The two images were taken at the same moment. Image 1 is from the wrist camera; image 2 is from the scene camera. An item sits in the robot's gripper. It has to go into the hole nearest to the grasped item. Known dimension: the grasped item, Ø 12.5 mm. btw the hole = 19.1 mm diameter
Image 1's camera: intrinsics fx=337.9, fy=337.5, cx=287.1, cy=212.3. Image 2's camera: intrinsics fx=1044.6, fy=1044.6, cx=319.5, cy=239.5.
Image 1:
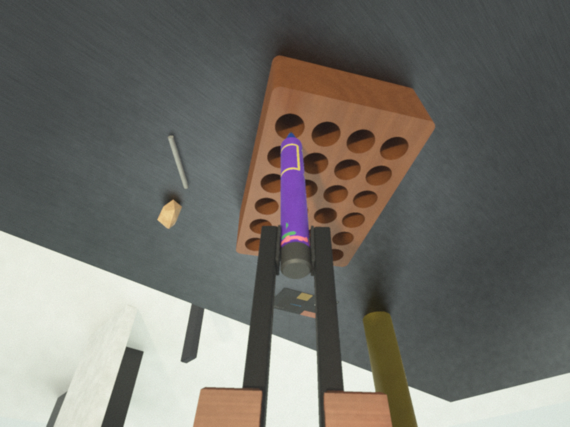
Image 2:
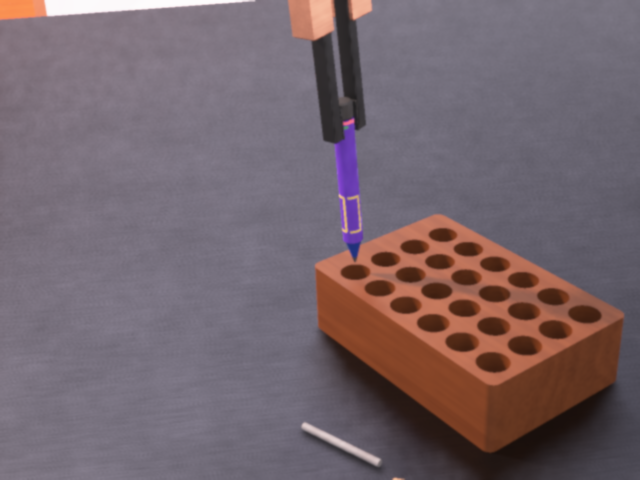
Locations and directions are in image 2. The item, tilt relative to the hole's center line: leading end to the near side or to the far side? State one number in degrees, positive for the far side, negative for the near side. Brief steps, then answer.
If it were straight, the item would be seen about 59° from end-on
It's seen about 60° from end-on
Its rear end leans 60 - 59 = 1° to the far side, so its leading end points to the near side
=> -1
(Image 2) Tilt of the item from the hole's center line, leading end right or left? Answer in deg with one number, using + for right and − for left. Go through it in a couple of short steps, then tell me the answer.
Leading end at [355, 261]
50 mm back along its center line: [349, 190]
If it were straight, that would be at [353, 190]
The difference has a component of 4.1 px left
At about 1.66 px/mm, that's 4.1 / 1.66 = 2.5 mm
Its rear end leans asin(2.5 / 50) = 3° that way, so its leading end points right
=> 3
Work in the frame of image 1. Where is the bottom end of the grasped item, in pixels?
[290, 132]
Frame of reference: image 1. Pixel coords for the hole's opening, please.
[289, 127]
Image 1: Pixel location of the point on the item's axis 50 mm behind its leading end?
[292, 181]
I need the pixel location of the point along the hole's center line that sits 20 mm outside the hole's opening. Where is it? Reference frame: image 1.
[290, 145]
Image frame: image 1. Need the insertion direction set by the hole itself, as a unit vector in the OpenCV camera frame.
[-0.02, -0.72, 0.70]
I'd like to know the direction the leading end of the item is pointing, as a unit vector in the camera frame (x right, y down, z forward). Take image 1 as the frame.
[-0.01, -0.68, 0.73]
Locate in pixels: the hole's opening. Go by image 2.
[355, 272]
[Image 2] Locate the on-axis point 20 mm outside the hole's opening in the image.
[354, 244]
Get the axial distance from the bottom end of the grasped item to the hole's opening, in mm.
7.1 mm
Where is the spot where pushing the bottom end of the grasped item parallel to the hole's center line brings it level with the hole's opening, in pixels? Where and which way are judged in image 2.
[355, 271]
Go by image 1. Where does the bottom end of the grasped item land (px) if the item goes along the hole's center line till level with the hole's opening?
[290, 126]
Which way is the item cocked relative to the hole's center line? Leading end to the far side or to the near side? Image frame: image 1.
Far side
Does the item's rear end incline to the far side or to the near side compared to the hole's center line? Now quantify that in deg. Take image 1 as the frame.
Near side, 3 deg
